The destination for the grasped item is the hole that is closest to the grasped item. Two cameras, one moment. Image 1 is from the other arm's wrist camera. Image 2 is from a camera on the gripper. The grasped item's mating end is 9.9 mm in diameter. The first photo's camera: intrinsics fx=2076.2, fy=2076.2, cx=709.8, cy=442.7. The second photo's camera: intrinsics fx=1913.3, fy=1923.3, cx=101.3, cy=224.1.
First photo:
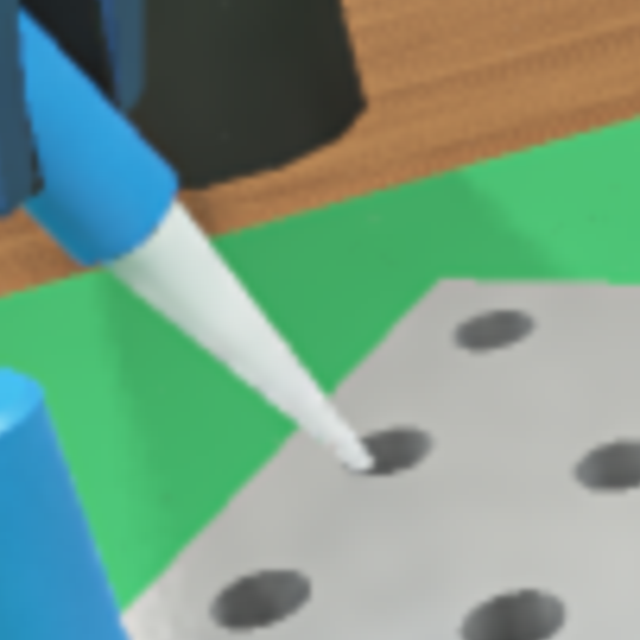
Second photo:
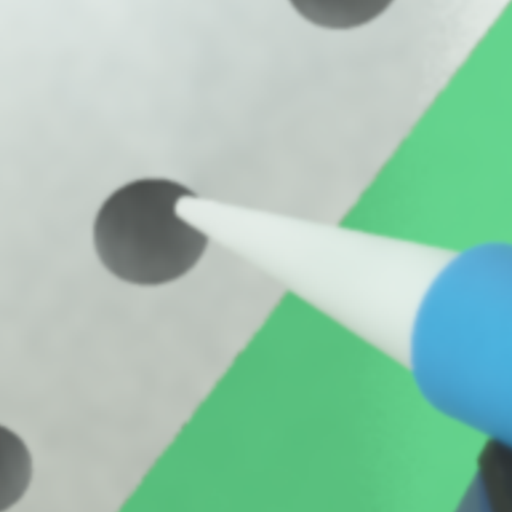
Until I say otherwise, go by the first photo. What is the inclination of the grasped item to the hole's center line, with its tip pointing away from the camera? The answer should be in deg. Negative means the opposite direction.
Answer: 9
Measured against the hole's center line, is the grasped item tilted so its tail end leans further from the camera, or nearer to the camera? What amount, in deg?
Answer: Nearer, 9°
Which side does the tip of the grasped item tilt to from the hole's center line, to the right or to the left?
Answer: Right
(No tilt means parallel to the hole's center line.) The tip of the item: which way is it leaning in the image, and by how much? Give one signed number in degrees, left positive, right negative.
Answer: -23°
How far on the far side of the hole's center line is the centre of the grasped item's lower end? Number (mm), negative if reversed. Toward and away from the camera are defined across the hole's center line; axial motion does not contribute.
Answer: -2.5
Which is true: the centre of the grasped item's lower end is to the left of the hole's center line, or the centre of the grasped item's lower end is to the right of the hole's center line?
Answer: Left
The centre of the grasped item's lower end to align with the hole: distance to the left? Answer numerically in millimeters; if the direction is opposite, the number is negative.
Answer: -3.0
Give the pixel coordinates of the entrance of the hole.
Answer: (388, 451)
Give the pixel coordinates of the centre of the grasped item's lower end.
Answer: (363, 464)
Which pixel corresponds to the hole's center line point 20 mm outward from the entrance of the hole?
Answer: (345, 292)
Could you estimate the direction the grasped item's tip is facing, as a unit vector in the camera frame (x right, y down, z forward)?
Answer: [0.47, 0.61, 0.64]
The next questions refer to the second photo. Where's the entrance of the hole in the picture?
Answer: (151, 232)
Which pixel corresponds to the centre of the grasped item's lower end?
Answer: (185, 207)
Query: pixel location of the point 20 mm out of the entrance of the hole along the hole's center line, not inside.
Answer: (180, 337)
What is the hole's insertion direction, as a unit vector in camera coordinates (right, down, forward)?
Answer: [-0.09, -0.41, 0.91]
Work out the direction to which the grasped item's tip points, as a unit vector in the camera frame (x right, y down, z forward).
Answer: [-0.47, -0.22, 0.85]
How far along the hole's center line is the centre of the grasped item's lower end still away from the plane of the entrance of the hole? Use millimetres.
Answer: 0.6 mm
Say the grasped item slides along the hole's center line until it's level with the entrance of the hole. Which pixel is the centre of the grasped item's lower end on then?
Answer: (184, 205)
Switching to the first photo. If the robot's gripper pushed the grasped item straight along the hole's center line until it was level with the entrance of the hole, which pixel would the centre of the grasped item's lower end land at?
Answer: (364, 468)
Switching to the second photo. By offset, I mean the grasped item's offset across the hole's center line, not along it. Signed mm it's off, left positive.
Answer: -3.5 mm
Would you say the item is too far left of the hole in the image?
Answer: No
